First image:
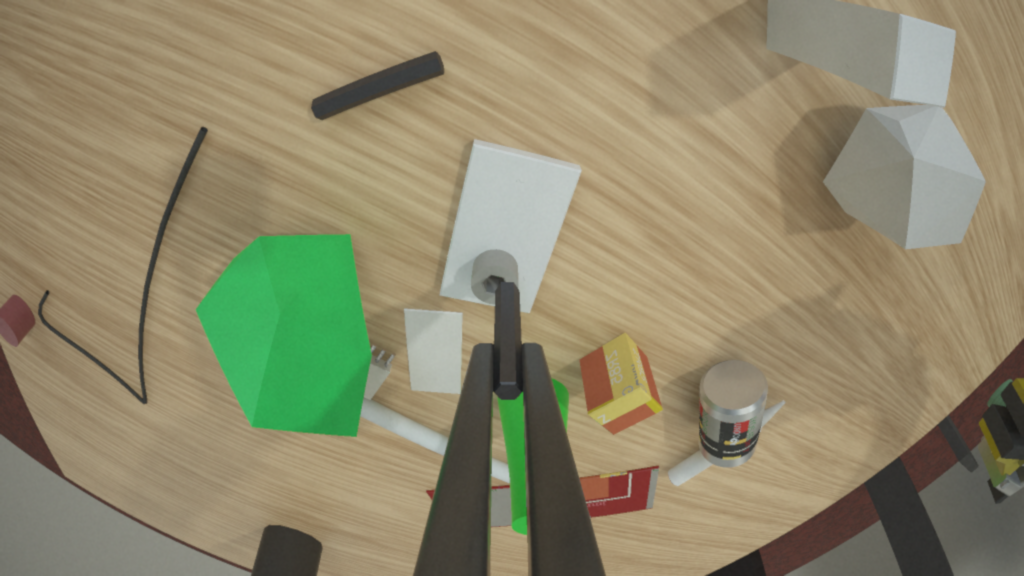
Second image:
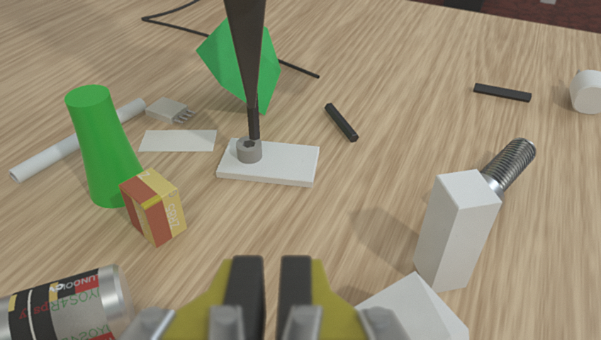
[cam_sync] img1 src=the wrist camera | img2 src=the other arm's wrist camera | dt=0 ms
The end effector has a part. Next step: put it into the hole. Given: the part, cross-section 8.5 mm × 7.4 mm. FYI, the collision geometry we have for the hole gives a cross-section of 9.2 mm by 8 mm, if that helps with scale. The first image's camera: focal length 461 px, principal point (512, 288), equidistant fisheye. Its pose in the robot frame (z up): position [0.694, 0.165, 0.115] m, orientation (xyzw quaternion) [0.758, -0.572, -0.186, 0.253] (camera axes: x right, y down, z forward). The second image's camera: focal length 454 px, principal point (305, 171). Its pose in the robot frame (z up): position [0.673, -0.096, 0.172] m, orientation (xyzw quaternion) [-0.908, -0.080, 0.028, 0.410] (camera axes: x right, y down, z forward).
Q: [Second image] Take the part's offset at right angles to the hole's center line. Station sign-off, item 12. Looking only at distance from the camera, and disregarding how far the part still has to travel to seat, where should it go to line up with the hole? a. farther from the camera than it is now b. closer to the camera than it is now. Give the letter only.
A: a

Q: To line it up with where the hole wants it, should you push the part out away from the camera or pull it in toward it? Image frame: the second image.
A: Push out

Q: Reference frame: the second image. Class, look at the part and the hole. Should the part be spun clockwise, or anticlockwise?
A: clockwise

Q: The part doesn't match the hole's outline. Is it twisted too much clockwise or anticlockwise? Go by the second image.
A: anticlockwise

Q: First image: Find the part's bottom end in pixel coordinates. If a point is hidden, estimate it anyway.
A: (507, 289)

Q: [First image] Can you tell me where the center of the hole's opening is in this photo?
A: (494, 285)

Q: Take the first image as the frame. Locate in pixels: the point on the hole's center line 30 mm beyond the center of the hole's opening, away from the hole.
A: (492, 341)

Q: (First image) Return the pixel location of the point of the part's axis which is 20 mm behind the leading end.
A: (507, 327)

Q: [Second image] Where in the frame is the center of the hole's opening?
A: (248, 143)

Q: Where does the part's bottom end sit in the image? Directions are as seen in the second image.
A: (254, 137)

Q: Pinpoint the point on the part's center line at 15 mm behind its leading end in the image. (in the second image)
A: (253, 119)

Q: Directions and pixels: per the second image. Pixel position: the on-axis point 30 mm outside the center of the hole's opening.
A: (245, 106)

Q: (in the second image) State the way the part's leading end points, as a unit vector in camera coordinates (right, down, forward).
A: [-0.02, 0.75, 0.67]

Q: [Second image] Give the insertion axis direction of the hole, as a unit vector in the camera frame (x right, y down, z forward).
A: [-0.01, 0.75, 0.66]

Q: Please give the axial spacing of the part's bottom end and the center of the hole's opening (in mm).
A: 8

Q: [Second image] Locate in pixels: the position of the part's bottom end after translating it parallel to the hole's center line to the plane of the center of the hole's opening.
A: (255, 147)

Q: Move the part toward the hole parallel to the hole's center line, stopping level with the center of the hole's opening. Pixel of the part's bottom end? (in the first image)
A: (507, 275)

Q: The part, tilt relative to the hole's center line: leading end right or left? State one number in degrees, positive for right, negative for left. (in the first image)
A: 0
